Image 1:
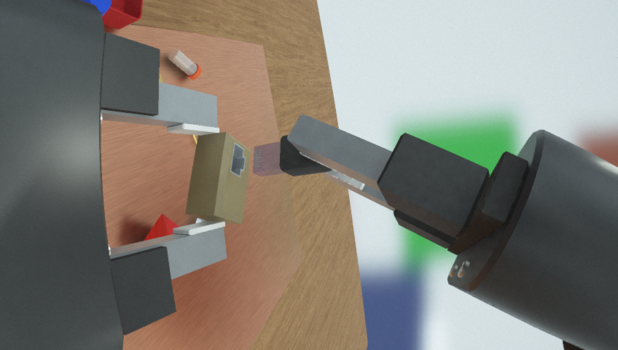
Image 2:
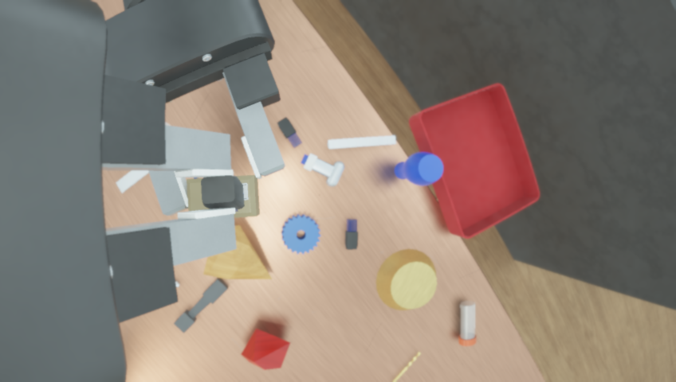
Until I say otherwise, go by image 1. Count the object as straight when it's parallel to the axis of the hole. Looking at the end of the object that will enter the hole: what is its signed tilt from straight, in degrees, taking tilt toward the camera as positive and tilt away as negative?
-7°
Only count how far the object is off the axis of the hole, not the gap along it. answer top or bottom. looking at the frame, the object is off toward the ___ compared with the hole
bottom
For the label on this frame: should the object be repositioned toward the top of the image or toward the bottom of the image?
Top
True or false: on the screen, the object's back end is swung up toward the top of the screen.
True
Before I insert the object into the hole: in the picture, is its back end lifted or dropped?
Lifted
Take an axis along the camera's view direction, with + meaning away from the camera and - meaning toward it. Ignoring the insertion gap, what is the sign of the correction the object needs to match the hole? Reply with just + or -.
-
